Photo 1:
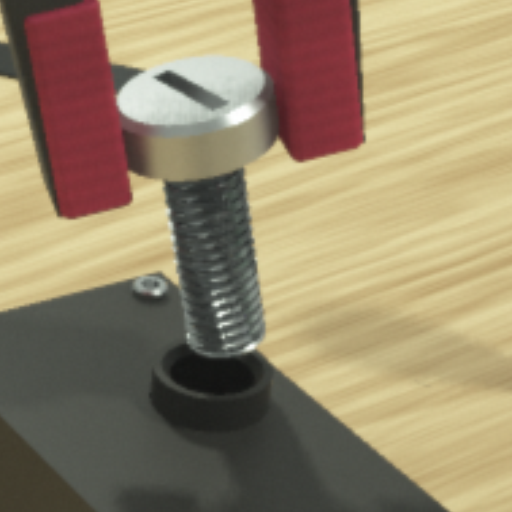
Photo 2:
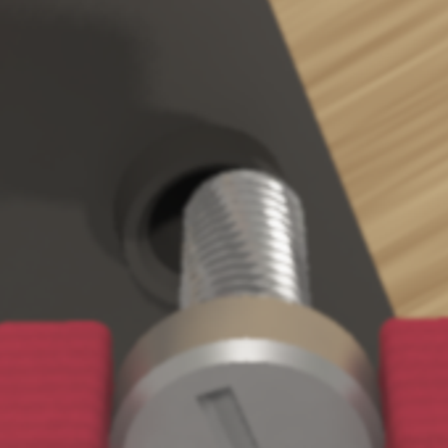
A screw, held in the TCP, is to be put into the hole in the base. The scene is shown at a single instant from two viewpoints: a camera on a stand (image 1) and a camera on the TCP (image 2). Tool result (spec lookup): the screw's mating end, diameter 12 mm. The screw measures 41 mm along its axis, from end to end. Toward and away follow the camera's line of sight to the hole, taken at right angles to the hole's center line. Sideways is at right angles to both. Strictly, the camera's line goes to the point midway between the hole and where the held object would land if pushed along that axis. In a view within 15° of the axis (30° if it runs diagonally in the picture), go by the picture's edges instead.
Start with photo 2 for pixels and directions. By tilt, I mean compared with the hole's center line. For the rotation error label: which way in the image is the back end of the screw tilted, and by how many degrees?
Left, 11°
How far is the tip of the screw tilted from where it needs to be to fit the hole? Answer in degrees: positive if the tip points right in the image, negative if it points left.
+11°
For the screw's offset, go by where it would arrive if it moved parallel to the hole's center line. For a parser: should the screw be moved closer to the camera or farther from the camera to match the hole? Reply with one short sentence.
It should be moved farther from the camera.
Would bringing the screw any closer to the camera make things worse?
Yes
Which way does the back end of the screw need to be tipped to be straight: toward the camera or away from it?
The back end needs to be tipped away from the camera.
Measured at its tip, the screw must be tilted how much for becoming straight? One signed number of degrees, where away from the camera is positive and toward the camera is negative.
-6°
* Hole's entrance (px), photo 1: (212, 367)
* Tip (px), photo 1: (227, 338)
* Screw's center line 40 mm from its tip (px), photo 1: (191, 95)
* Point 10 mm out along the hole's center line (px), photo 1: (219, 308)
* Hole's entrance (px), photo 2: (211, 231)
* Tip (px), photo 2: (243, 221)
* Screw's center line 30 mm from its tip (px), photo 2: (246, 391)
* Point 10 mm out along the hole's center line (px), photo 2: (234, 283)
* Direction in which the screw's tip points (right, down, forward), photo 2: [0.00, -0.55, 0.84]
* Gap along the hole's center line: 3.2 mm
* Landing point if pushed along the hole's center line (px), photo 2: (236, 205)
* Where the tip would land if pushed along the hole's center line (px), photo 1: (225, 357)
